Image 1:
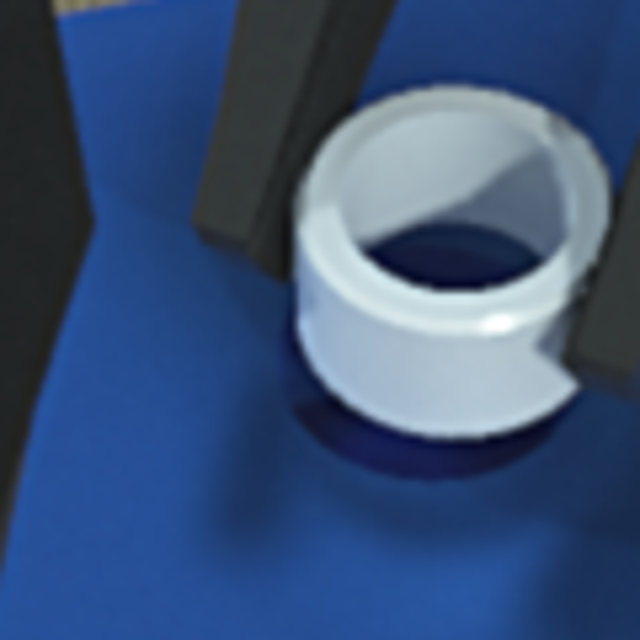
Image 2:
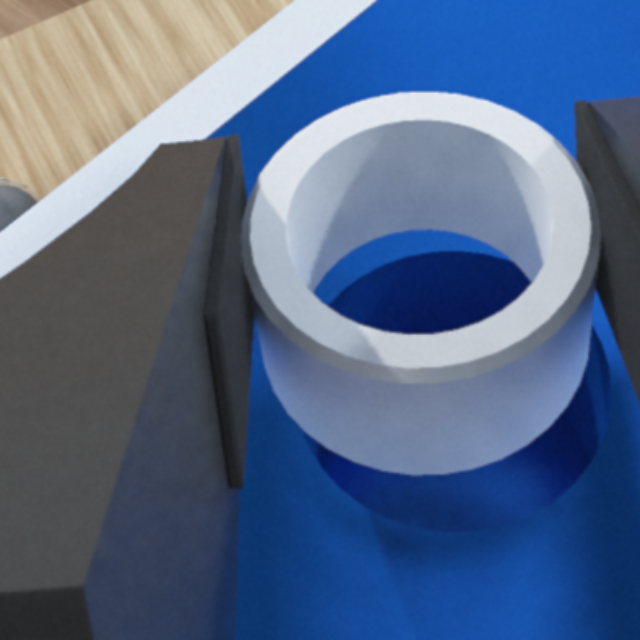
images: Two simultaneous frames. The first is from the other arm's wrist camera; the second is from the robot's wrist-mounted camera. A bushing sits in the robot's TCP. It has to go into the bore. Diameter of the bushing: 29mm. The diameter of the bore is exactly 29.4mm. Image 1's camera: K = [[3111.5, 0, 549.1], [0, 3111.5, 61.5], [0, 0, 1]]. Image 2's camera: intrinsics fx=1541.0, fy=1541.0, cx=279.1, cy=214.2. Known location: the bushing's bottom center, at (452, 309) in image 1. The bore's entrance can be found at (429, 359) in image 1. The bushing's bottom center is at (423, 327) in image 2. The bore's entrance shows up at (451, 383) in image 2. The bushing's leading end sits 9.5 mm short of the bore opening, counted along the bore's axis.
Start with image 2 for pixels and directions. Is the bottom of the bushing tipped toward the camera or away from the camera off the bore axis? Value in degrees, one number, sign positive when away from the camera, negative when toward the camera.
-2.8
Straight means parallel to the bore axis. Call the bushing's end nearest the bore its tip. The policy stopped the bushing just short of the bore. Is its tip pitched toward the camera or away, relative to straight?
Its tip is pitched toward the camera.
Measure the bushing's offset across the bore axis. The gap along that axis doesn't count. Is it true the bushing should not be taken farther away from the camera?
Yes
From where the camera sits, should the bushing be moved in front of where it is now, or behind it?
in front
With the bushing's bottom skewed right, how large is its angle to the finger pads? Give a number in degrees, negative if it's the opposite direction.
-0.1
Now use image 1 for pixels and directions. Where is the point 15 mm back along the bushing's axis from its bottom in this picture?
(457, 207)
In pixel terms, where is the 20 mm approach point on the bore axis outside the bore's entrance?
(438, 220)
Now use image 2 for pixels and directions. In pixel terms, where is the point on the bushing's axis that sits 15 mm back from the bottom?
(418, 228)
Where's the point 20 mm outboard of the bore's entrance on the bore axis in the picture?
(449, 271)
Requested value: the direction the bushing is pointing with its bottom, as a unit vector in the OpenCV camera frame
[0.10, 0.59, 0.80]
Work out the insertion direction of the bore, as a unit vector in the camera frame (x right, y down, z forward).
[0.10, 0.55, 0.83]
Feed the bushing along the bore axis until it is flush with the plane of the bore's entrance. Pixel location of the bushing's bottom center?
(426, 377)
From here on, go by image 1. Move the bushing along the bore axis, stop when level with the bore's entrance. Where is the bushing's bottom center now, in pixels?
(447, 374)
